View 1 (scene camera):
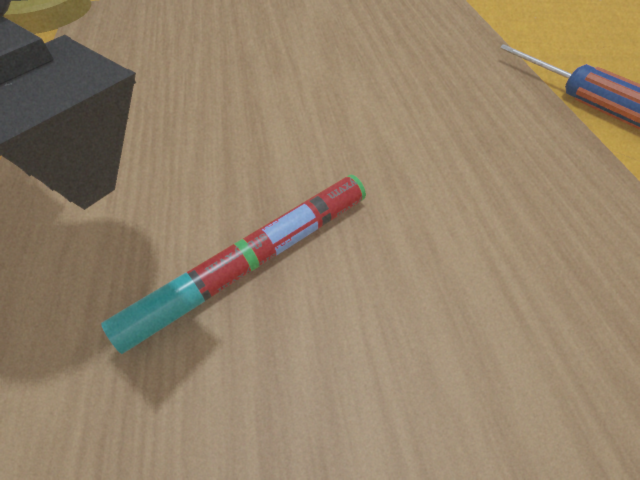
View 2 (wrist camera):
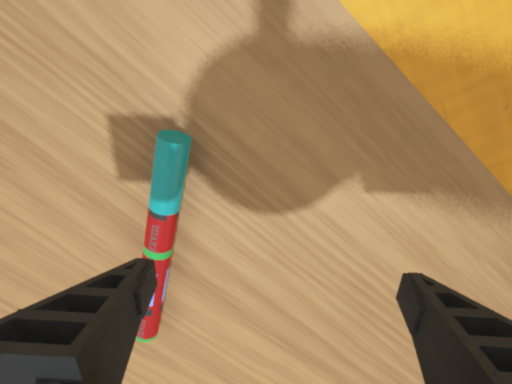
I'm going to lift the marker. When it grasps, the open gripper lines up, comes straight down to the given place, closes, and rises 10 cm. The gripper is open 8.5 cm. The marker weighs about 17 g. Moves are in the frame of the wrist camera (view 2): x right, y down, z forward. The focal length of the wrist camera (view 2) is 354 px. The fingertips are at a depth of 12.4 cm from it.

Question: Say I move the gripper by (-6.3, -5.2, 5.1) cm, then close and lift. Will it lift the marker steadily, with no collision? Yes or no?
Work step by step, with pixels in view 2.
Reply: Open fingertips: (59, 145) and (229, 152)
Their height above the table: 0.5 cm
Way in: clear.
The fingers overlap it by 1.2 cm from their tips.
Width at the pads: 1.7 cm
Once gripped, the pads press on it about 5° from head-on.
Weight: about 17 g
Center of mass: (157, 249), 6.1 cm horizontally from the middle of where it's gripped
The pads can hold that.
Answer: Yes

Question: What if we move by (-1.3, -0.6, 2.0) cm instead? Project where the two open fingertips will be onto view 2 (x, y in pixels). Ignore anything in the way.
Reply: (139, 247) and (347, 258)

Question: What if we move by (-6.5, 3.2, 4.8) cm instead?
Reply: (50, 314) and (223, 324)
